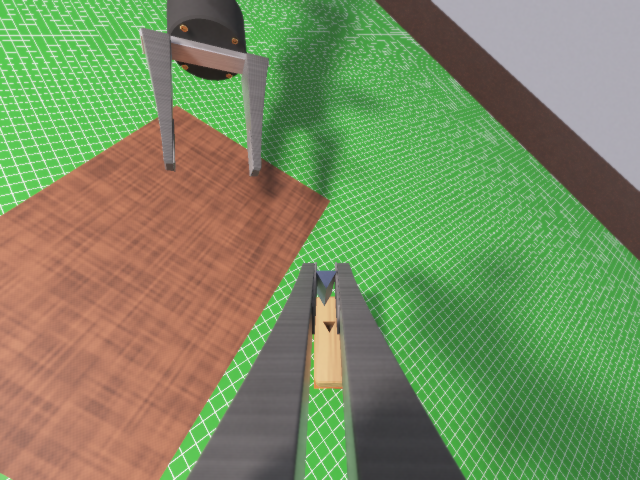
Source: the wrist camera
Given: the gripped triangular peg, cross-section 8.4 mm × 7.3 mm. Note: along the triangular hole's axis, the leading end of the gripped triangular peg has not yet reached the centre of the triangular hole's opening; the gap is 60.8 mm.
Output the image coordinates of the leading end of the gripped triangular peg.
(324, 298)

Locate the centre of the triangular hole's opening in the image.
(329, 325)

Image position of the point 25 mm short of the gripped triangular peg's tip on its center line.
(325, 290)

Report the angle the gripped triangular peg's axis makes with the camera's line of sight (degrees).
9

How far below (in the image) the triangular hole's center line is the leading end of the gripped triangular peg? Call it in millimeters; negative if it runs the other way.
0.0

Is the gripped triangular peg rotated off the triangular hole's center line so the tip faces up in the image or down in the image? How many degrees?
11° up

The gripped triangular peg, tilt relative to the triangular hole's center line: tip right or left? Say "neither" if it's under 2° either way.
neither

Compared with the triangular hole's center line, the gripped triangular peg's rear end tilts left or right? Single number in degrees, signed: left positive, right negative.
-1
